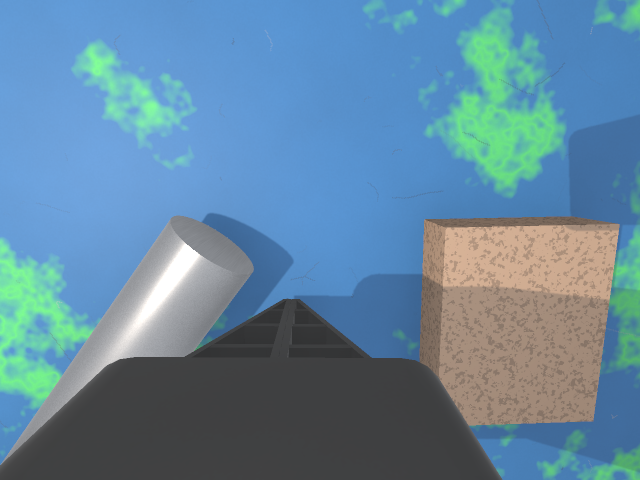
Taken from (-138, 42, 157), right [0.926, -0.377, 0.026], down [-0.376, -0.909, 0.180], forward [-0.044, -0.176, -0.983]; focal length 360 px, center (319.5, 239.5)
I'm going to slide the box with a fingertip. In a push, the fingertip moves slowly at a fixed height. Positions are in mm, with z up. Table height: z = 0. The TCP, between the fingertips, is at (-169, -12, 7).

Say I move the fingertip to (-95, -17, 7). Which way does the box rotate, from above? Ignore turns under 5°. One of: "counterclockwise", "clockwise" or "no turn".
clockwise

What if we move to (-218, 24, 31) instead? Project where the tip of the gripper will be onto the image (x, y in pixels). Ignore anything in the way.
(124, 306)
